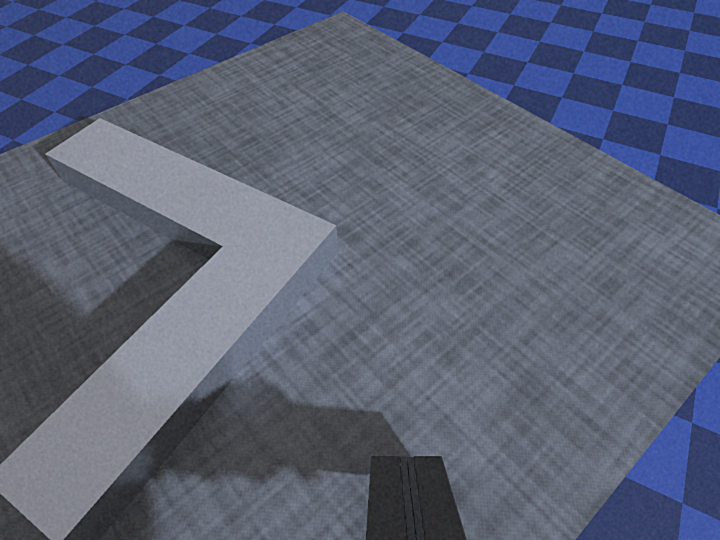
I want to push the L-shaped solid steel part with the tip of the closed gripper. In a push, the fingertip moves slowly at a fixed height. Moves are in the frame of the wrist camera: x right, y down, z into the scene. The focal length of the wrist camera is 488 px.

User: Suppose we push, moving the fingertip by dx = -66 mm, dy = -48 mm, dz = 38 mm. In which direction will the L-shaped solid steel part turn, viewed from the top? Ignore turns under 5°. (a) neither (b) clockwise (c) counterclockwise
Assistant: a
